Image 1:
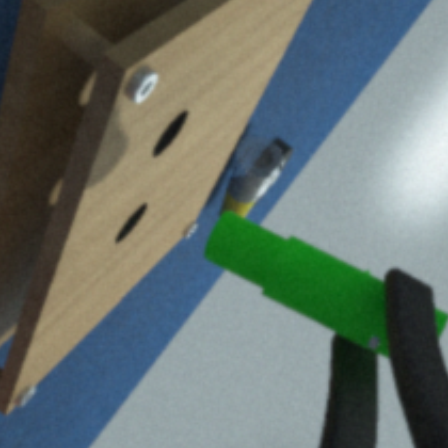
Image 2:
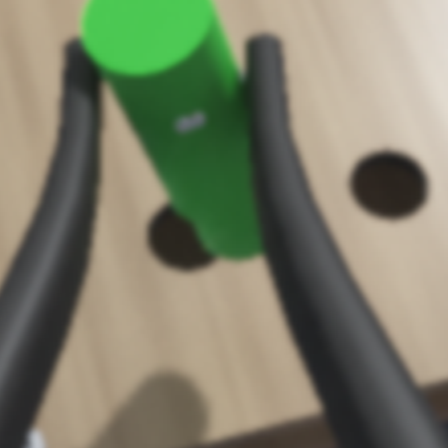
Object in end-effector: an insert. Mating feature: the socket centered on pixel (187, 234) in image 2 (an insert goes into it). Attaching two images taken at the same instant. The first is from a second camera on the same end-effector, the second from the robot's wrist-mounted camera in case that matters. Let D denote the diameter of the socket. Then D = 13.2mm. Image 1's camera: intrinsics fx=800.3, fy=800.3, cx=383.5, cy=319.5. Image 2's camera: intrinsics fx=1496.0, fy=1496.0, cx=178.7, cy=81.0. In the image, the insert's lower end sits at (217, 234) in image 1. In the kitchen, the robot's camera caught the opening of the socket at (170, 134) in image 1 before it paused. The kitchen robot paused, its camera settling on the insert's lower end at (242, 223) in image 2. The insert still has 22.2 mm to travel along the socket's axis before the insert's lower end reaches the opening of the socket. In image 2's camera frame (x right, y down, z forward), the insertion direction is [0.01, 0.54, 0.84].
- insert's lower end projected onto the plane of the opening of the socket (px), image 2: (239, 290)
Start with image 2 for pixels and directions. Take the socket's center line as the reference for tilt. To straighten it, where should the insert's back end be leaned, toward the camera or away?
It should be leaned away from the camera.
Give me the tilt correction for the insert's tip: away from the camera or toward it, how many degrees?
Toward the camera, 1.9°
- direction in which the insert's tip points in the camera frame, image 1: [-0.89, -0.45, 0.02]
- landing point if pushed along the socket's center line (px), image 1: (135, 173)
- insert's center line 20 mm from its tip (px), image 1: (296, 274)
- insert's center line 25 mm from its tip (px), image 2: (203, 140)
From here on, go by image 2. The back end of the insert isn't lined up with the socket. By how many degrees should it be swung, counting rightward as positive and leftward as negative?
+12.6°
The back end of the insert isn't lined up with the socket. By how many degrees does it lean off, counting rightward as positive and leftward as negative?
-12.6°
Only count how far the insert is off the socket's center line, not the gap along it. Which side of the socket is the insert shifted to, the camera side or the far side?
The camera side, 9.5 mm.
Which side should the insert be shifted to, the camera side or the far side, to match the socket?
The far side, 9.5 mm.
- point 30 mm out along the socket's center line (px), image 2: (185, 137)
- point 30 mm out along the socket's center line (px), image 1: (278, 215)
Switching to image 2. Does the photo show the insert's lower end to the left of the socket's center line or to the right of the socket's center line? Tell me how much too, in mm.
8.2 mm right
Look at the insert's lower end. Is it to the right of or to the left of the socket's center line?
right
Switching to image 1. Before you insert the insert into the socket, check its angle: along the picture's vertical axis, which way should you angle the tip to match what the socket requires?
Up
